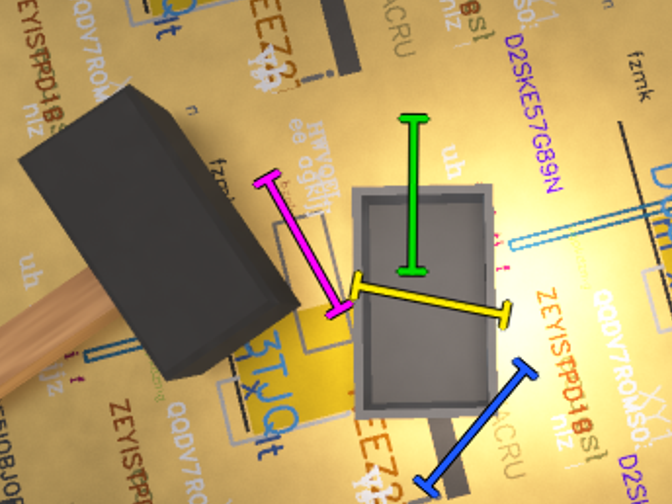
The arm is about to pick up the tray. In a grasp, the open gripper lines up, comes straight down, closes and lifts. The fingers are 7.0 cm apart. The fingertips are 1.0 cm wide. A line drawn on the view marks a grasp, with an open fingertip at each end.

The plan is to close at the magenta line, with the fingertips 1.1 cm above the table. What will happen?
The fingers miss it, and close on air.
